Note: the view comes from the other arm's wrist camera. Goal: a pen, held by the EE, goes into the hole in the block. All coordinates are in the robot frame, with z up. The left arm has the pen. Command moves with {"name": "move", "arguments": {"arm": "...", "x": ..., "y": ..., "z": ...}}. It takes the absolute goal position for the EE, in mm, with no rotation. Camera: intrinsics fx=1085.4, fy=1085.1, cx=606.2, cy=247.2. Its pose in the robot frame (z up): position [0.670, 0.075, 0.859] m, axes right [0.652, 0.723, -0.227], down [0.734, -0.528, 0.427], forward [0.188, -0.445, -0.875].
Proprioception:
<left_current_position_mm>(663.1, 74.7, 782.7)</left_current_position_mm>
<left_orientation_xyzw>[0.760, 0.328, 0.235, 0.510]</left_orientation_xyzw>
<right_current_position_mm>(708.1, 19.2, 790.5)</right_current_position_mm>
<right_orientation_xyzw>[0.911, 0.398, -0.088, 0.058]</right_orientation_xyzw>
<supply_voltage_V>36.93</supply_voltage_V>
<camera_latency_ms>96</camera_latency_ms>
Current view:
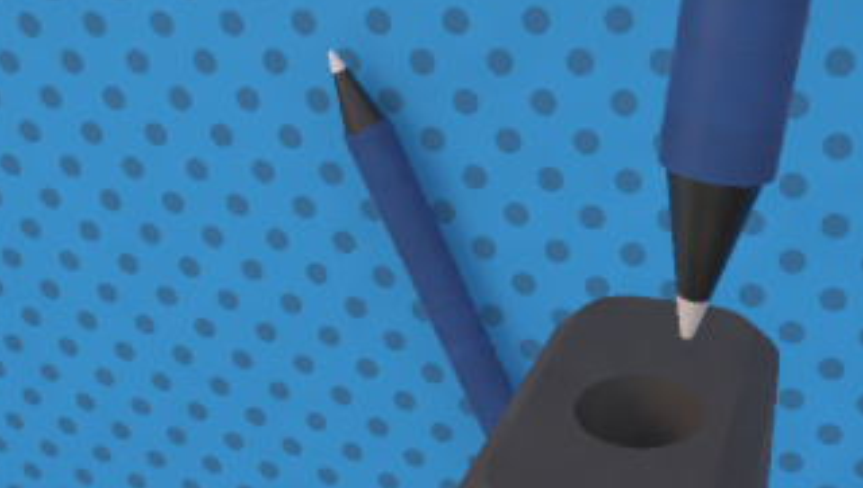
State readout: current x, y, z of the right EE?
(708.1, 19.2, 790.5)
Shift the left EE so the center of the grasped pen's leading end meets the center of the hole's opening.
{"name": "move", "arguments": {"arm": "left", "x": 665.7, "y": 67.9, "z": 783.7}}
